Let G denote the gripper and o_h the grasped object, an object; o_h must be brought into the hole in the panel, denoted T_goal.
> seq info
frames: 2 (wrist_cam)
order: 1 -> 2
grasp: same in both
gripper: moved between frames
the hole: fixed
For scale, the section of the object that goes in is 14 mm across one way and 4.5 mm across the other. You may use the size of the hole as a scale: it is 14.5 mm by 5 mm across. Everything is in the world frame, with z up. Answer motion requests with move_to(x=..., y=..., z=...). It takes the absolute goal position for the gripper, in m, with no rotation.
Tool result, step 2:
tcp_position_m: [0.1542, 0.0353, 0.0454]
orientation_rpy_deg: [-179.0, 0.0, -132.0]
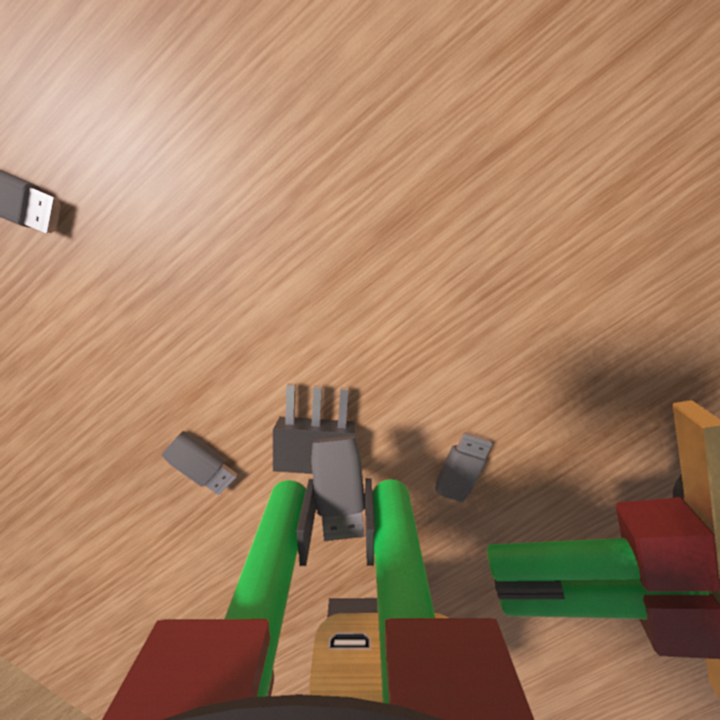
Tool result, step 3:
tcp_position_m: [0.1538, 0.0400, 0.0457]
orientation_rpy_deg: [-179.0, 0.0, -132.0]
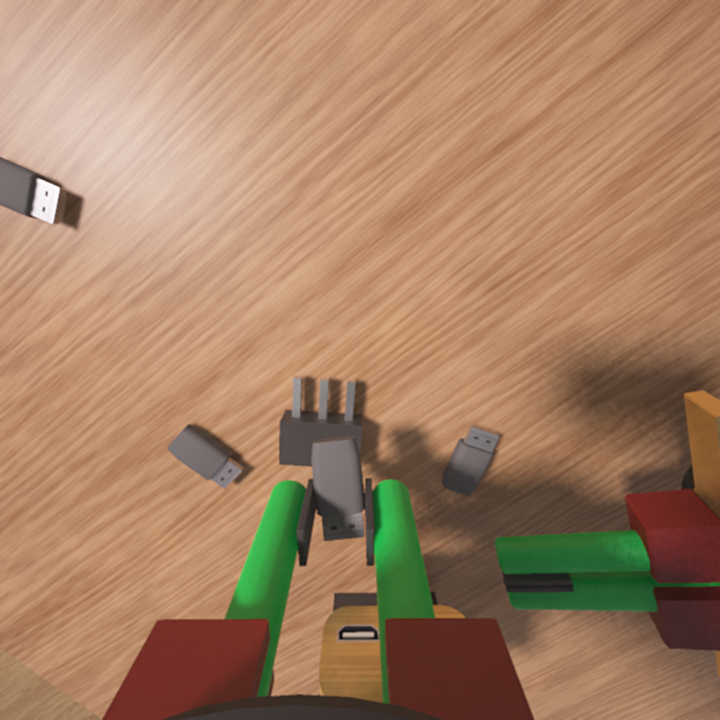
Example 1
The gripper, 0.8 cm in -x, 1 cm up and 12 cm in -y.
move_to(x=0.1458, y=-0.0800, z=0.0557)
